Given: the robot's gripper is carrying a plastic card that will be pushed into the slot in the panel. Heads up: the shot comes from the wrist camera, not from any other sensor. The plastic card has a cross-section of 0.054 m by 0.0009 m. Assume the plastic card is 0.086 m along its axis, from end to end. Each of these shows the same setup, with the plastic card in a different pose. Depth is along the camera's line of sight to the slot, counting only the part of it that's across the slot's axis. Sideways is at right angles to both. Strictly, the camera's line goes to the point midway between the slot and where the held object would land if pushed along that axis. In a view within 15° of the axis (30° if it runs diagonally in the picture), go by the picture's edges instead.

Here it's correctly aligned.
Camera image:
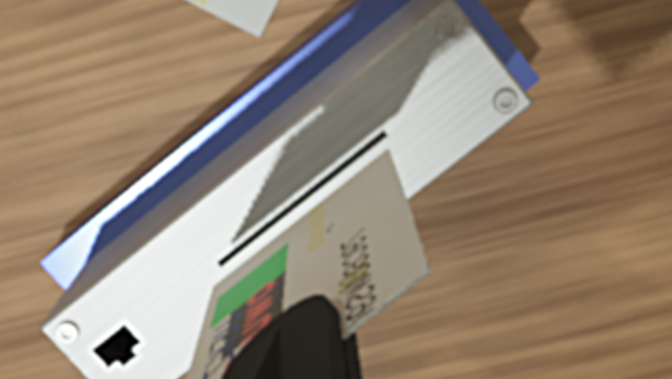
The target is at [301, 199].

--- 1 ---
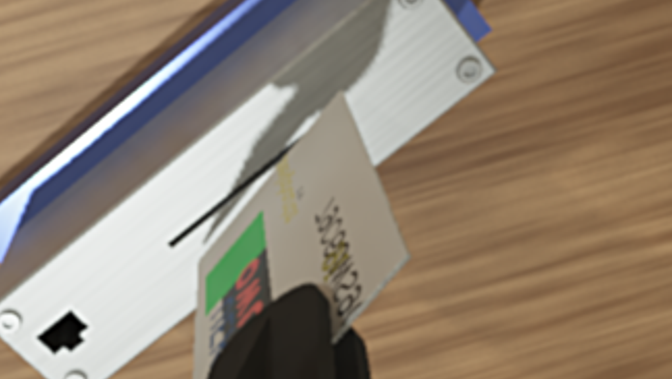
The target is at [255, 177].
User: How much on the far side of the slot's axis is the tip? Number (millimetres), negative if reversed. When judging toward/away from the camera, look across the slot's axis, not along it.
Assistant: -2
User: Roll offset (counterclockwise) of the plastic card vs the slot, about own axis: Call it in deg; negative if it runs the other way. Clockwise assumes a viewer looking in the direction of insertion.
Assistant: 12
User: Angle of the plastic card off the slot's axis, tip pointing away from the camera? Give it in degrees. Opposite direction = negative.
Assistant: 0
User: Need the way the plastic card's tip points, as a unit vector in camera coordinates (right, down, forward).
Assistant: [-0.09, -0.33, 0.94]

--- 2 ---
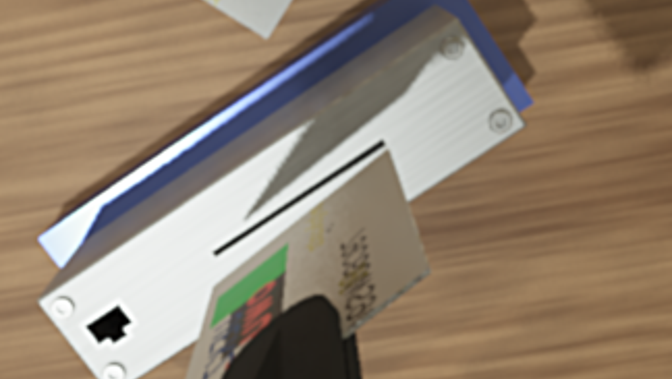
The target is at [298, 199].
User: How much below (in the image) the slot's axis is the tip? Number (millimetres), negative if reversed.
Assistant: -3
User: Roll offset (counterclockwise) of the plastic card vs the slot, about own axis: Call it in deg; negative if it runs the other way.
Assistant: 5
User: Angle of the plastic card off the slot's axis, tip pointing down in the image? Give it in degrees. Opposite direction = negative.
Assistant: 0
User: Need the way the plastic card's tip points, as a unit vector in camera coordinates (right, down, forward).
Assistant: [0.00, -0.21, 0.98]

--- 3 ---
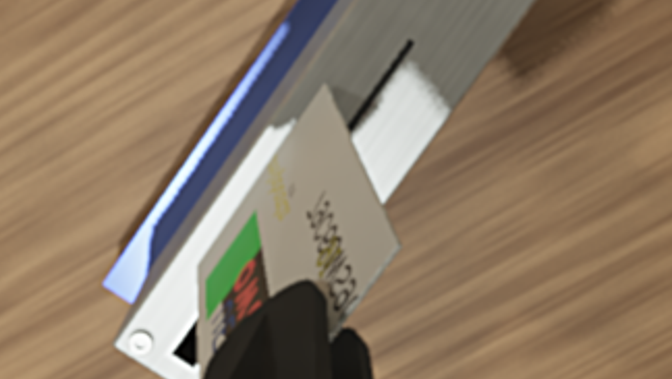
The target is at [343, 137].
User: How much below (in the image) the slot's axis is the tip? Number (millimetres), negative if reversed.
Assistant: 9
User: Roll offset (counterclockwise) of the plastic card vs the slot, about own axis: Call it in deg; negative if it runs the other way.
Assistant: 1
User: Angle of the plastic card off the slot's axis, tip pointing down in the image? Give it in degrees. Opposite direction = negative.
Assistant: -7
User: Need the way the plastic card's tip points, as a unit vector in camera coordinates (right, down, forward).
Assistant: [-0.12, -0.33, 0.94]

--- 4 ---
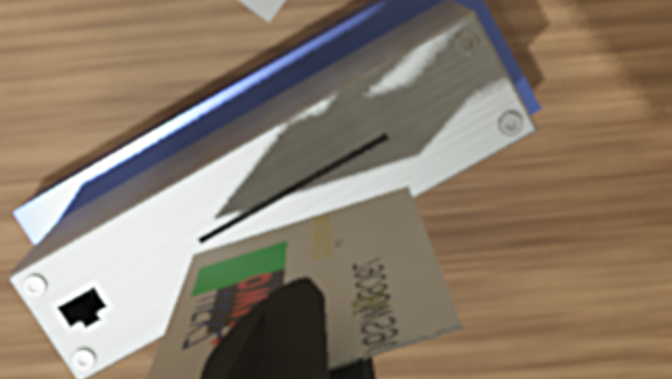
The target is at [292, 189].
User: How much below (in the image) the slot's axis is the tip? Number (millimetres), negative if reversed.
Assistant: 4
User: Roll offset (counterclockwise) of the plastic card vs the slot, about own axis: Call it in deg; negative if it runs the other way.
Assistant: -12
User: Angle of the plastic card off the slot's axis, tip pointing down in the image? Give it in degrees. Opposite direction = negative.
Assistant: 0
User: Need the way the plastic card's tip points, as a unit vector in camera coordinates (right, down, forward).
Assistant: [0.00, -0.20, 0.98]

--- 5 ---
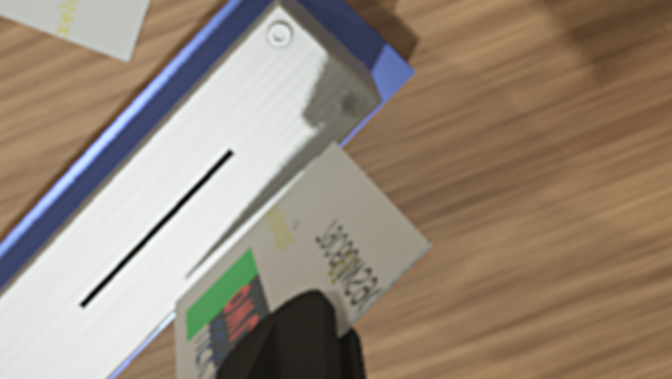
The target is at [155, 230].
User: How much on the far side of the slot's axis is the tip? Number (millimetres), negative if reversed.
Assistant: -12
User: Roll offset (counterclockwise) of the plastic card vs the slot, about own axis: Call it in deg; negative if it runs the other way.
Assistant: -2
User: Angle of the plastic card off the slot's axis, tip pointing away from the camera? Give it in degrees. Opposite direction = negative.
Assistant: 4
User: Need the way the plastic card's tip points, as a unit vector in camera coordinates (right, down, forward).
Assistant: [-0.15, -0.18, 0.97]

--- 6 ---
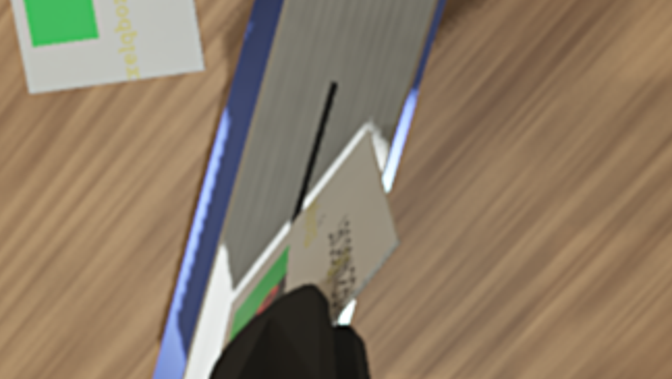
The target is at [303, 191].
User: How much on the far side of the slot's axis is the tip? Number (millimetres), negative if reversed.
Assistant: 6
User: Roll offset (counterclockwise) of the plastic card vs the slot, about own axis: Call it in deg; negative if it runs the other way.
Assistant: -21
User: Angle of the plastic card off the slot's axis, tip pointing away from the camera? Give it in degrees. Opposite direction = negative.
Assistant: 0
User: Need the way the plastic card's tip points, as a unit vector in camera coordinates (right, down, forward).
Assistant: [0.00, -0.21, 0.98]

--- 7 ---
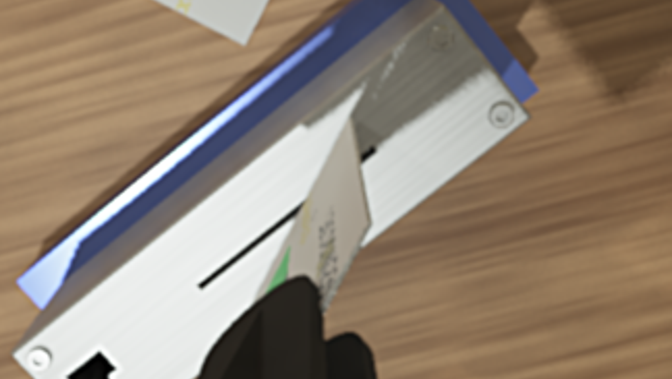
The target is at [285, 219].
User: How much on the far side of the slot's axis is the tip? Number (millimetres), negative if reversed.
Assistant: -2
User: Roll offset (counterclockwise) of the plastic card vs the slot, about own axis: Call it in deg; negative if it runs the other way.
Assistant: 24
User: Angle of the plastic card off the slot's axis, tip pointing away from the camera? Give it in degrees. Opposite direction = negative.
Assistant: 0
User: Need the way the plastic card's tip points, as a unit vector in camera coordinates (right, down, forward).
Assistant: [0.00, -0.21, 0.98]
